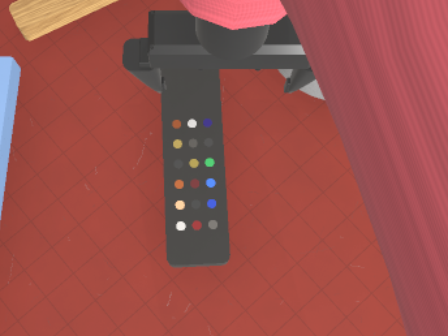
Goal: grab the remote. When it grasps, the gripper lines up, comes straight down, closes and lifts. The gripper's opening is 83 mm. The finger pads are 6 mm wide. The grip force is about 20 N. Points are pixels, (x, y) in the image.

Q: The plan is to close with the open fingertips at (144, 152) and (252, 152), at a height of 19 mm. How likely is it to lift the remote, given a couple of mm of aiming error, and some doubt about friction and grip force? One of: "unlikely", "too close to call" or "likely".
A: too close to call
